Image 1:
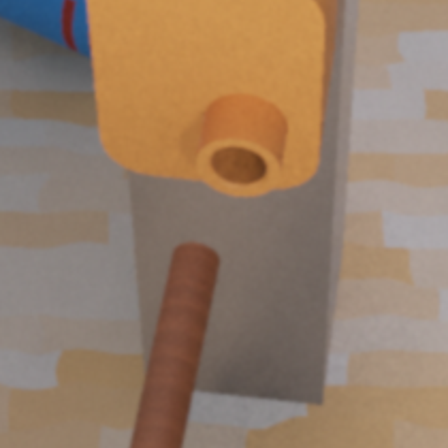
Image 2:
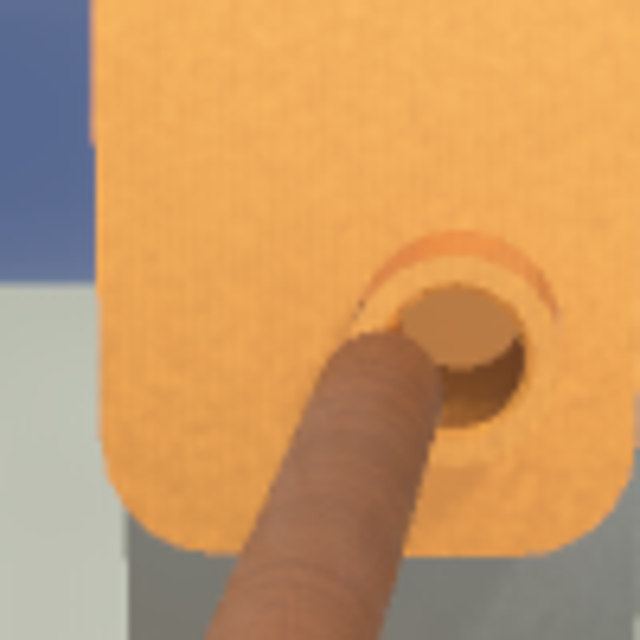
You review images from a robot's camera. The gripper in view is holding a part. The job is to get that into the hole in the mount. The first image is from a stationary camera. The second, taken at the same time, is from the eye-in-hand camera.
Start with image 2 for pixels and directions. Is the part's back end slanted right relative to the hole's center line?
No
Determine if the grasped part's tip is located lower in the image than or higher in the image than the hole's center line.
Higher
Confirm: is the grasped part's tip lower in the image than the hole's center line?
No
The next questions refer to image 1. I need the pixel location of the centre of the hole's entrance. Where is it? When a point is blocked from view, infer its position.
(238, 168)
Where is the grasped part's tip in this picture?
(196, 257)
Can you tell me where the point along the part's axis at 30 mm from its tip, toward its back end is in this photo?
(163, 410)
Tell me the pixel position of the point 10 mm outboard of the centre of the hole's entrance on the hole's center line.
(230, 214)
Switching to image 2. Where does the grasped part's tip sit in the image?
(380, 393)
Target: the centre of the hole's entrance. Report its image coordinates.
(453, 362)
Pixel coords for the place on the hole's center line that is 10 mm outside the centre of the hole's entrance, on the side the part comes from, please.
(450, 392)
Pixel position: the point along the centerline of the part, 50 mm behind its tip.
(305, 606)
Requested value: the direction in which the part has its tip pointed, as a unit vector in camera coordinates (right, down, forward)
[0.16, -0.35, 0.92]
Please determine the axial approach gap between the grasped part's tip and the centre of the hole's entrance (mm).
21.6 mm
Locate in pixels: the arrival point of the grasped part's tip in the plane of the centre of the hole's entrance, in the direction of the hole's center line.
(394, 327)
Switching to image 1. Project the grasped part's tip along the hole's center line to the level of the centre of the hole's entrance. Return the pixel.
(214, 156)
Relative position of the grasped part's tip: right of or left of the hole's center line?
Left
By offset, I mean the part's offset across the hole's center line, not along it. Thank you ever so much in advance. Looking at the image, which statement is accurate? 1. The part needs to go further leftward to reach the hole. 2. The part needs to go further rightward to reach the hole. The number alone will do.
2
